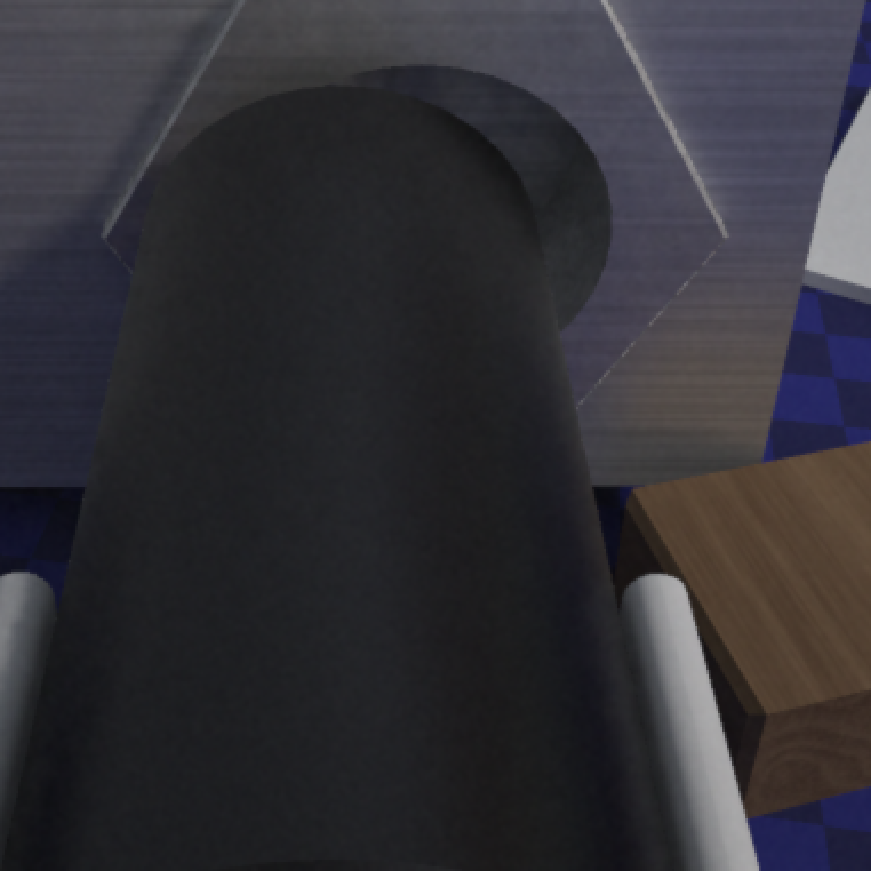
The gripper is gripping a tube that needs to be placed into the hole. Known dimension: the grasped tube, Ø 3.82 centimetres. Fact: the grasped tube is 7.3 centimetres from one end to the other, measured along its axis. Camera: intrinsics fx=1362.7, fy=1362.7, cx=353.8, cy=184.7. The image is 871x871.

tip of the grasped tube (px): [340, 260]
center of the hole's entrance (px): [415, 239]
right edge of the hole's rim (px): [611, 232]
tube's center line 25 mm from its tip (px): [339, 442]
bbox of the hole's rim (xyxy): [220, 66, 612, 386]
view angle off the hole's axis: 35°
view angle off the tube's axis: 36°
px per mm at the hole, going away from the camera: 8.3
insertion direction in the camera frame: [-0.01, -0.54, 0.84]
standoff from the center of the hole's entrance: 3.6 mm
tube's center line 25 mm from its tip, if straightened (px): [339, 442]
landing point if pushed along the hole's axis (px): [340, 239]
